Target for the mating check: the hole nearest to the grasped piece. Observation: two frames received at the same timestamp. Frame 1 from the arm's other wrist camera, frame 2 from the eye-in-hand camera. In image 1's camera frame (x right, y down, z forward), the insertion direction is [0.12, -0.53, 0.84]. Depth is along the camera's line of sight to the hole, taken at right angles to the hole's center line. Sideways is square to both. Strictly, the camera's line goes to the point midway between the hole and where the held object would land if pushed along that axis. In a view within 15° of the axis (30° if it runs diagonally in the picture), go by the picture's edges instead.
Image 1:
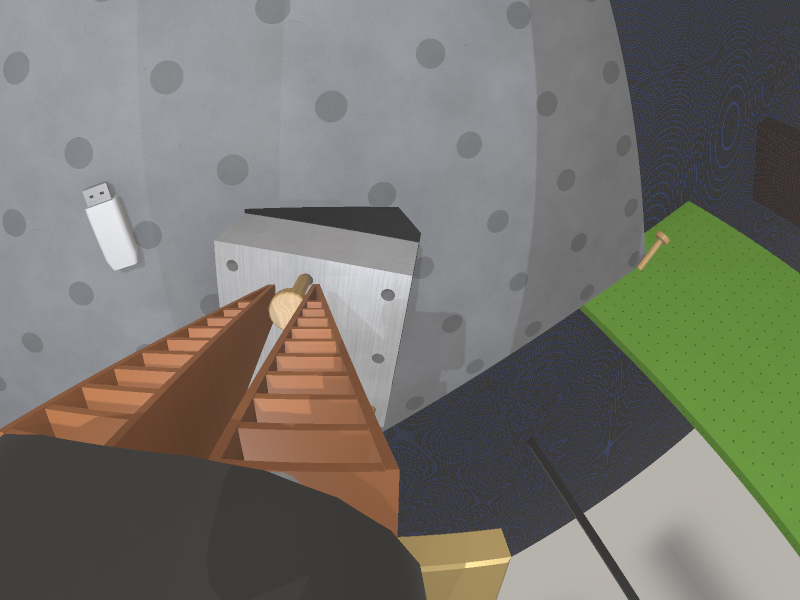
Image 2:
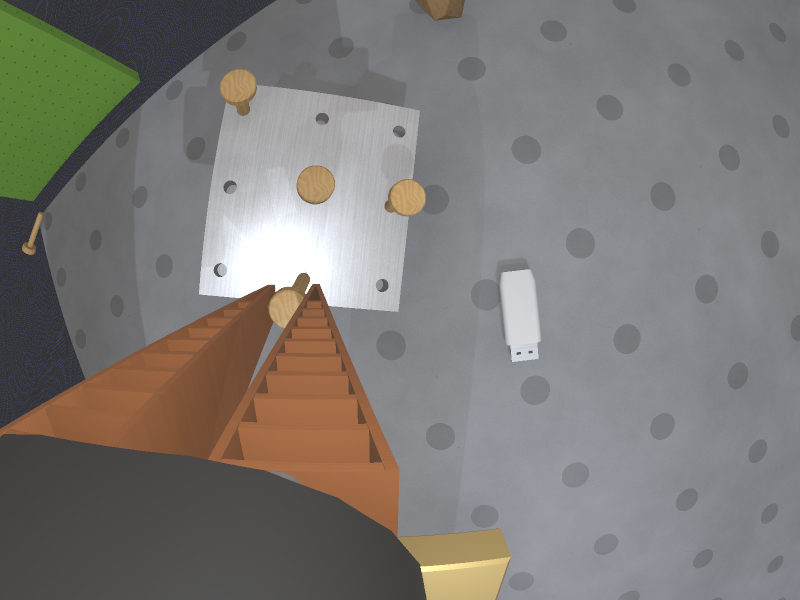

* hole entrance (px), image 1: [306, 279]
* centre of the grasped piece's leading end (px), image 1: [303, 280]
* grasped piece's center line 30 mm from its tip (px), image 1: [292, 303]
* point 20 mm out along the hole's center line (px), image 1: [291, 304]
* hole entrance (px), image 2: [301, 277]
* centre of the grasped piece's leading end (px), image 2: [303, 279]
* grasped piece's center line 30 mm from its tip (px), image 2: [292, 302]
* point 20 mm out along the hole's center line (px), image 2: [304, 279]
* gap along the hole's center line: 1.9 mm
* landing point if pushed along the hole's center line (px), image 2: [303, 279]
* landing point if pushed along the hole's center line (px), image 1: [305, 278]
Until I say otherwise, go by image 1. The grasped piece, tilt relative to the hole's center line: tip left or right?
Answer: left
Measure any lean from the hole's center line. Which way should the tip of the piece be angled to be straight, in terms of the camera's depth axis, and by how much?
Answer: Toward the camera, 17°
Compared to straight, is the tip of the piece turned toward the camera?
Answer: No
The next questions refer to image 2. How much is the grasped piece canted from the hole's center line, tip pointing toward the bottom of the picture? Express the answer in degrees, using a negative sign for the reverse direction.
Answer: -14
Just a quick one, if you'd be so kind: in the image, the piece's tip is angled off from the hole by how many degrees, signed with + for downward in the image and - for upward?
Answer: -14°
